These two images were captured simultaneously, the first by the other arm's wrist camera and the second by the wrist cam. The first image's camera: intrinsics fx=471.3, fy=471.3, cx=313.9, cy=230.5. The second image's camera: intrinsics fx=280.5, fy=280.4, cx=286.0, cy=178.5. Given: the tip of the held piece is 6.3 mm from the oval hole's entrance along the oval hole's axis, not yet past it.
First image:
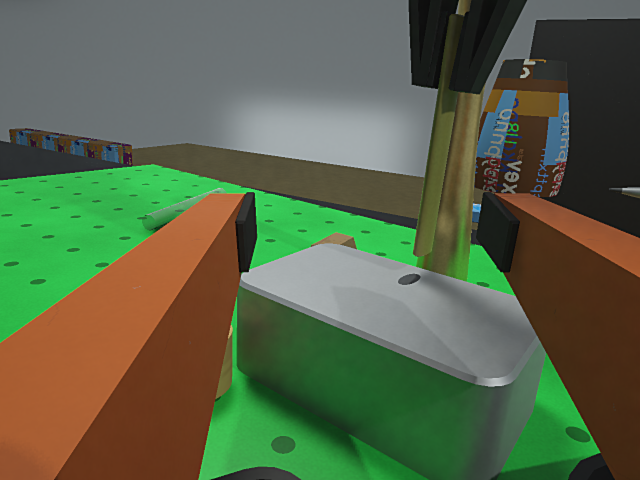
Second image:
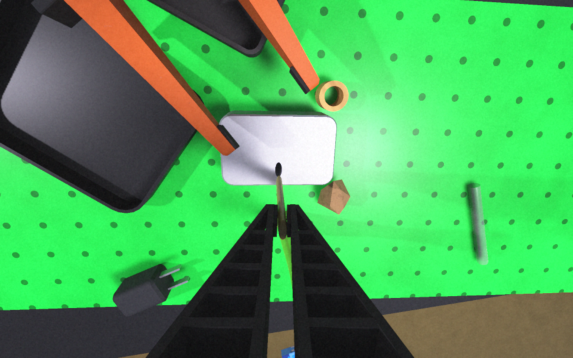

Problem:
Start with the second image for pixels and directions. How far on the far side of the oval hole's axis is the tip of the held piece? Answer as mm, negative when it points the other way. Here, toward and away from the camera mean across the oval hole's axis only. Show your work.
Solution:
The second image: leading end at (279, 182), oval hole at (278, 169)
The first image: leading end at (422, 252), oval hole at (409, 279)
Let g be the gap along the axis, d the offset away from the second image's camera, and s the offset to the right in the second image
s ≈ -1.1 mm
In the second image it looks 8.4 mm out along the axis: 0.29 g + 0.96 d + 0.01 s = 8.4
In the first image it looks 8.2 mm out along the axis: 0.93 g + 0.36 d + 0.09 s = 8.2
Solving: g = 6.3 mm, d = 6.9 mm
Answer: 6.9
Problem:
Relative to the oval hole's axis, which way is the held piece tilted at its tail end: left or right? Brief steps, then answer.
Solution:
Leading end at (279, 182)
50 mm back along its center line: (281, 216)
If it were straight, that would be at (284, 216)
The difference has a component of 3.0 px left
At about 2.04 px/mm, that's 3.0 / 2.04 = 1.5 mm
Its tail end leans asin(1.5 / 50) = 2° that way, so its leading end points right
Answer: Left
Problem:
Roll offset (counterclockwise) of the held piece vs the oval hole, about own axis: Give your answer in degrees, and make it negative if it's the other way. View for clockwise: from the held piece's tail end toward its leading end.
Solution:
1
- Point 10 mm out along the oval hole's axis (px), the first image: (413, 246)
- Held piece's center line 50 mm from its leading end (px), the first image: (450, 76)
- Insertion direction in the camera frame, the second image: [-0.08, -0.32, 0.95]
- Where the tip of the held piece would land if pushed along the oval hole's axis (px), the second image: (278, 179)
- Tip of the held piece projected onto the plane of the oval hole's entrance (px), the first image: (419, 272)
